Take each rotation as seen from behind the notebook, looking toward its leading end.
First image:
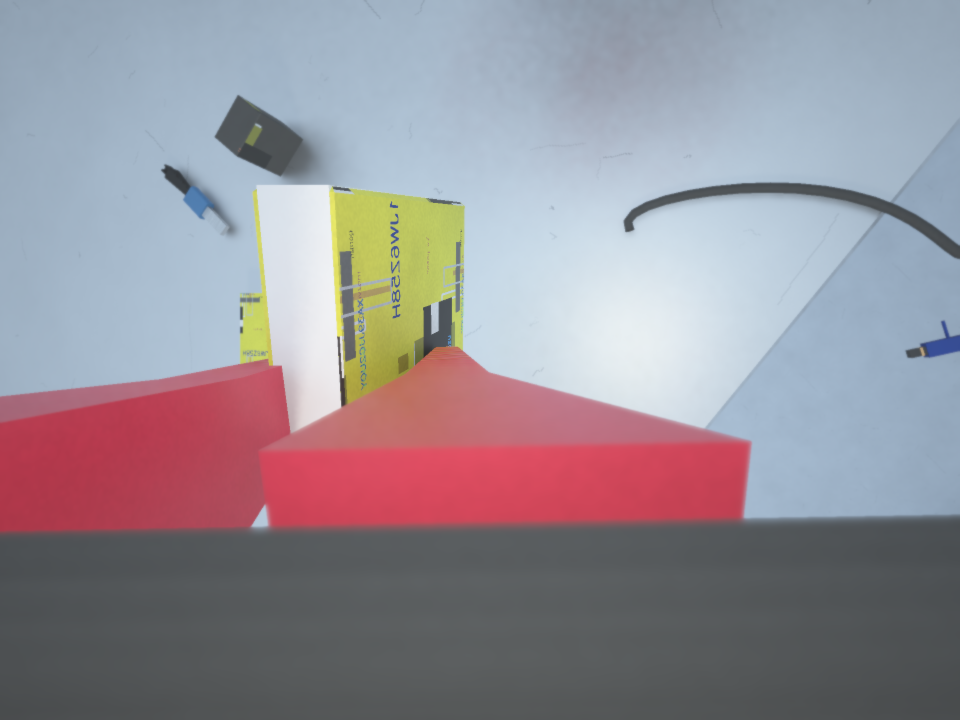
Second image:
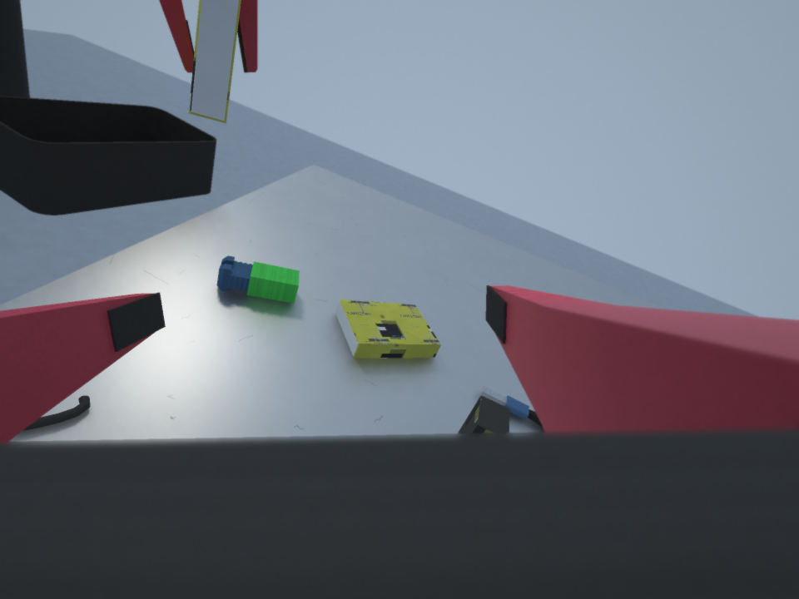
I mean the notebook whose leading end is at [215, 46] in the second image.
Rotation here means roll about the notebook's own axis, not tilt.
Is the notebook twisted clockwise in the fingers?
no
